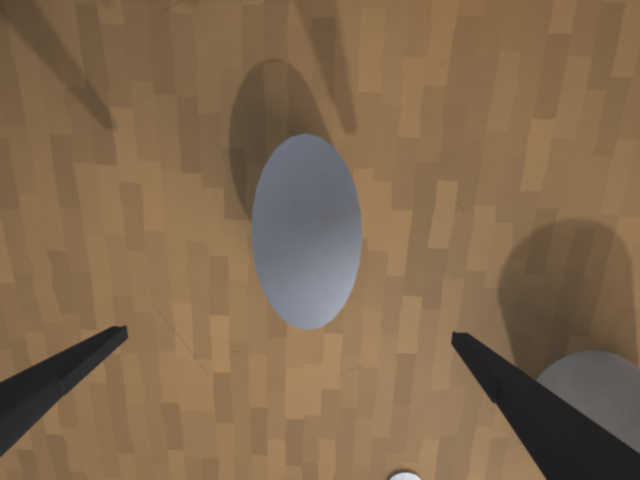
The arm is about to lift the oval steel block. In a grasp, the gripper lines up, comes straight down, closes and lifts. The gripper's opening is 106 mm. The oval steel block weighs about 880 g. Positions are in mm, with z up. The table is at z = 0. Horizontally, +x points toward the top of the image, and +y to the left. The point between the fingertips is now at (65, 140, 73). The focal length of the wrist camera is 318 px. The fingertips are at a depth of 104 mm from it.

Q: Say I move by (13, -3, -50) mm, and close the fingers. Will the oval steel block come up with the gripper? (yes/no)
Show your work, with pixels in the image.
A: Open fingertips: (193, 251) and (418, 255)
Their height above the table: 23 mm
Way in: clear.
The fingers overlap it by 14 mm from their tips.
Width at the pads: 44 mm
Once gripped, the pads press on it about 5° from head-on.
Weight: about 880 g
Center of mass: (308, 230), 10 mm horizontally from the middle of where it's gripped
The pads can hold that.
Answer: yes

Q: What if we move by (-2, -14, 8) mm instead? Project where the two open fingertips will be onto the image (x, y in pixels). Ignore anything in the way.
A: (159, 349) and (508, 356)

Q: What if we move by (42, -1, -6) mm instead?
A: (123, 201) and (458, 207)

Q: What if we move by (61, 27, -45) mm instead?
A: (106, 144) and (358, 148)
